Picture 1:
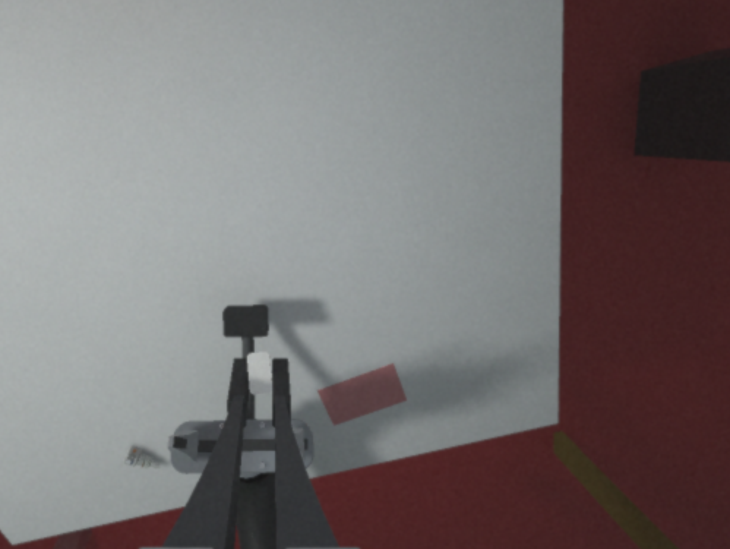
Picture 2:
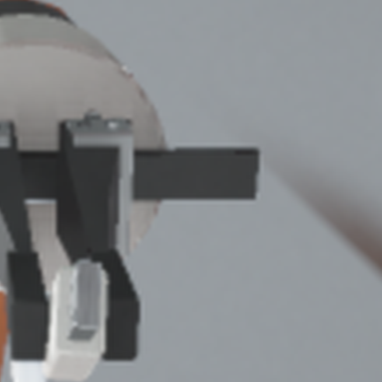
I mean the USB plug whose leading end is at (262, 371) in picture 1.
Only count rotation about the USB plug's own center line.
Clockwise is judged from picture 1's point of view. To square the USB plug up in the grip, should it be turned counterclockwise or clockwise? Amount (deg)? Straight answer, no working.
clockwise, 6°

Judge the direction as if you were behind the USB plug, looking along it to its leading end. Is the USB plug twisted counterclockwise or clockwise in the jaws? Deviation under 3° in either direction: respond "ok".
counterclockwise
